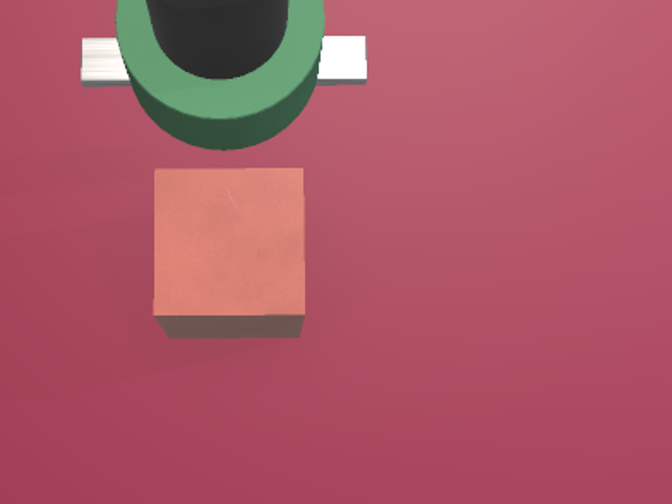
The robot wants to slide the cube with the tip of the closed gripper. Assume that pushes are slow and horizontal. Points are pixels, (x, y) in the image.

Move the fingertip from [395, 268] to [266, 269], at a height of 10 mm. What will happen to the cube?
It slides along with almost no turn.
